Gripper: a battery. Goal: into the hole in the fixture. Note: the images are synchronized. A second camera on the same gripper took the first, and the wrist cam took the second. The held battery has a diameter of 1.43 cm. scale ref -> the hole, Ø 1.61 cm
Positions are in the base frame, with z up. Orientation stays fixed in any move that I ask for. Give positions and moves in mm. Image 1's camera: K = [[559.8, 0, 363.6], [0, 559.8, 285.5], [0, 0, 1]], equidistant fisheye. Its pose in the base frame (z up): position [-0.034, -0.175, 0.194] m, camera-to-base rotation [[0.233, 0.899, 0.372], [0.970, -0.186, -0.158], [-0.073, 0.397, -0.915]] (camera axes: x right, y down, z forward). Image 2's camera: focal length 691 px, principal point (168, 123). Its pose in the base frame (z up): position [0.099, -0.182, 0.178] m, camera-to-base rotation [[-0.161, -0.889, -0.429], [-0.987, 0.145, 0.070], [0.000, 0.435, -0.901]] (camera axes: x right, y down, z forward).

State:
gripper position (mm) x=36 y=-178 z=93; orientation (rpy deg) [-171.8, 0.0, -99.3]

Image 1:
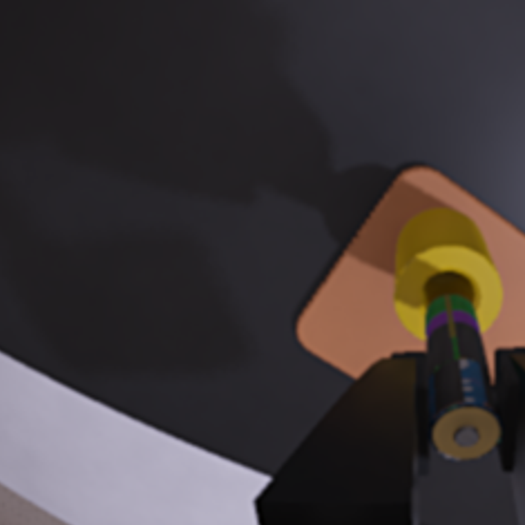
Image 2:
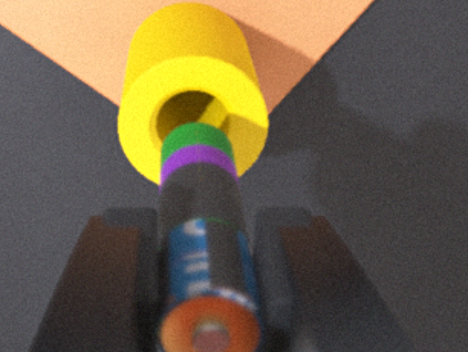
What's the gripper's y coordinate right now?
-178 mm
